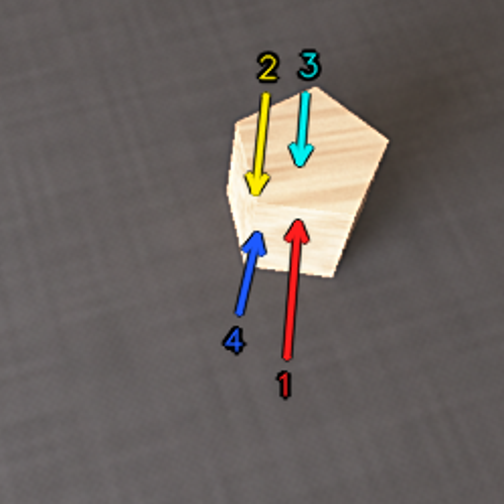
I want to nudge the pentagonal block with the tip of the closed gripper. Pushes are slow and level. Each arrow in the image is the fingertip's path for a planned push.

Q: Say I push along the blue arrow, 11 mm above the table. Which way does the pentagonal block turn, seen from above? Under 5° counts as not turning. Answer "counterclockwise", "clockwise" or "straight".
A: clockwise
